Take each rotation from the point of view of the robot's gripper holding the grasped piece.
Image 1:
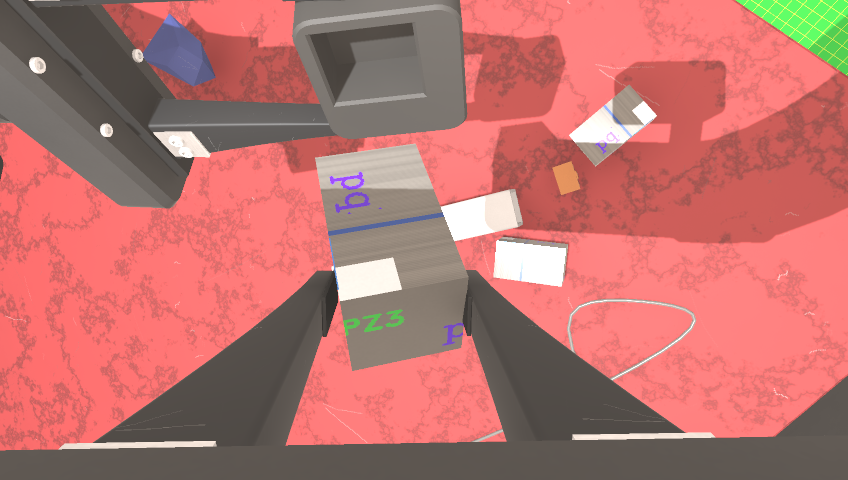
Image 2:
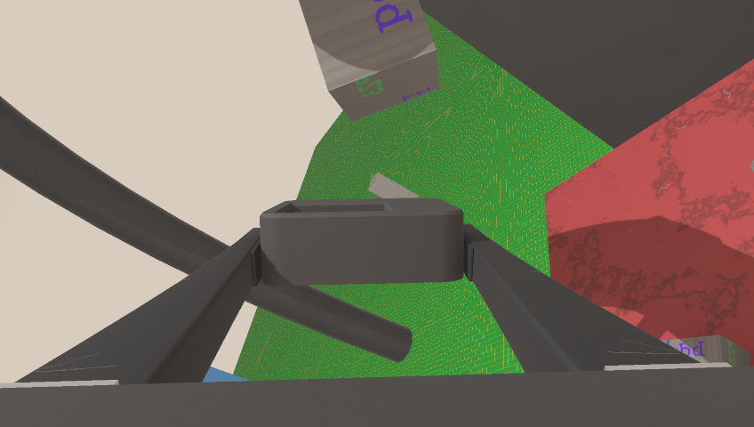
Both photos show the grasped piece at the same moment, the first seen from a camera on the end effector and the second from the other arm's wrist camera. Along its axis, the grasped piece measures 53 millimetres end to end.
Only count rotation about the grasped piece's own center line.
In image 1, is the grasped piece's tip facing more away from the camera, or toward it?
away
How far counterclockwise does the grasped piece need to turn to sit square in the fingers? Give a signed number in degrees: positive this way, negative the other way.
-2
